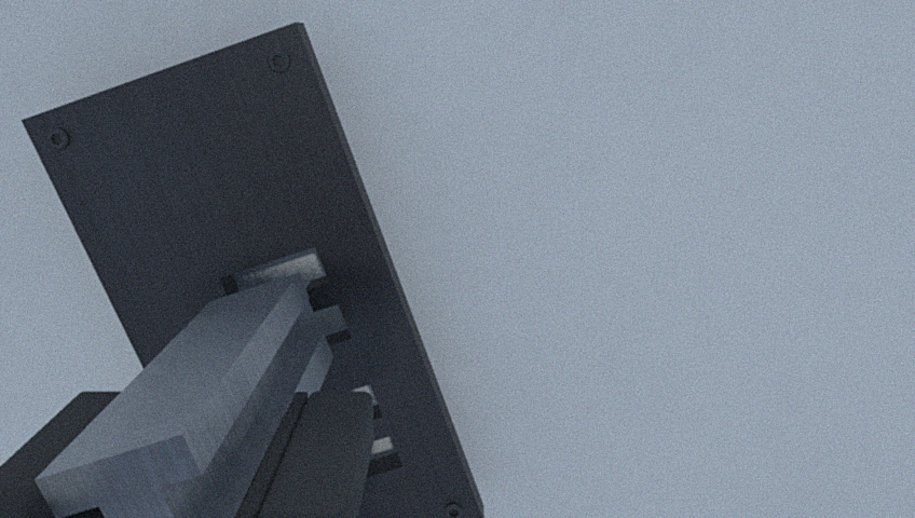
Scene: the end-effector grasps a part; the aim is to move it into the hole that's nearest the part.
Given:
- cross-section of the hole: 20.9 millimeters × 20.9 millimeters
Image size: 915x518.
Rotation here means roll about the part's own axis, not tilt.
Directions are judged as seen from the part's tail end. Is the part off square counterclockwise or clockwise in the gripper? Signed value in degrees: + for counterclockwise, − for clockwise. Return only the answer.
18

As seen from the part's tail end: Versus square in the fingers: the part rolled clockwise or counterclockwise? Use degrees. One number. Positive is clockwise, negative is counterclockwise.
-18
